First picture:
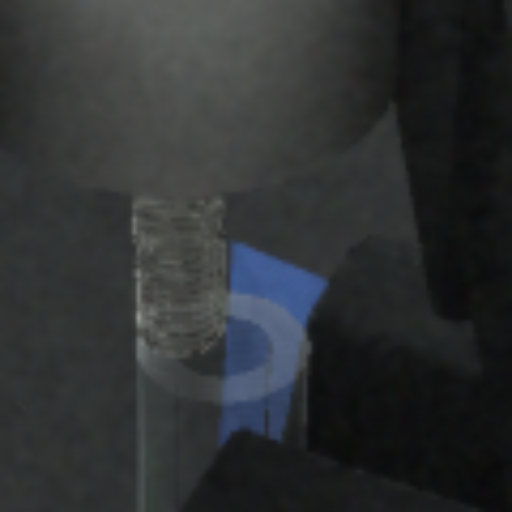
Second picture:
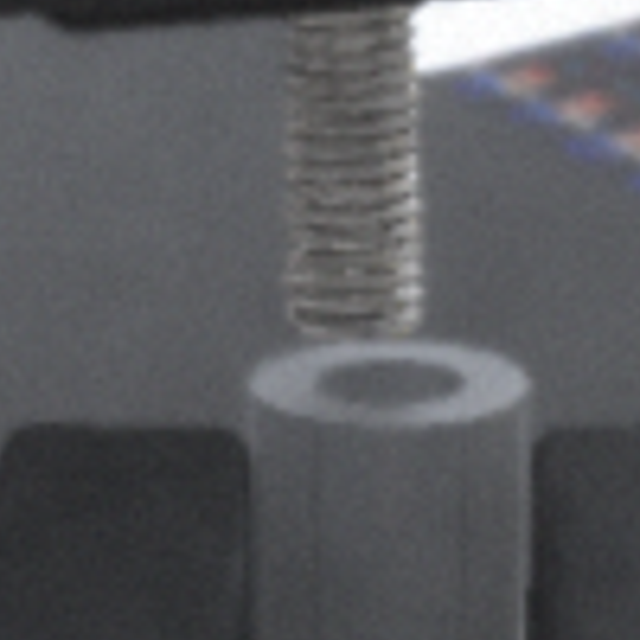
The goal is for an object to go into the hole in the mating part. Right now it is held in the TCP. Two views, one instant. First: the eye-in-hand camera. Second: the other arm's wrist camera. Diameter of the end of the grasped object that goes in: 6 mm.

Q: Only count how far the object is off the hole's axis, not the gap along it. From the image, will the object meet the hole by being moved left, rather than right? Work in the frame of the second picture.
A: No
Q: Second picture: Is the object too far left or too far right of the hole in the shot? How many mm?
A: Left, 2 mm
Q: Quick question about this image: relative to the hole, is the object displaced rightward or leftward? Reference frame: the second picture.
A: It's displaced leftward.
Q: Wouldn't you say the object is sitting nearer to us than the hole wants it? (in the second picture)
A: No
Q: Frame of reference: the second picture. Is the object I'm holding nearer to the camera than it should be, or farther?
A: It's farther than it should be.
